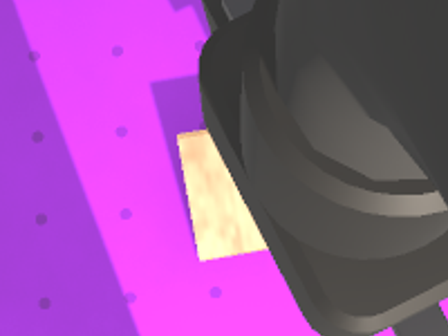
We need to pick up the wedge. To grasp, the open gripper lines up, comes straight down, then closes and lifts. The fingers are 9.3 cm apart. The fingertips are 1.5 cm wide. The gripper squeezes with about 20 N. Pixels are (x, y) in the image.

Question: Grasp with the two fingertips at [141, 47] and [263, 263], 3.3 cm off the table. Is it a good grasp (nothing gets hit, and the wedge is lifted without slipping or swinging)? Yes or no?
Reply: No
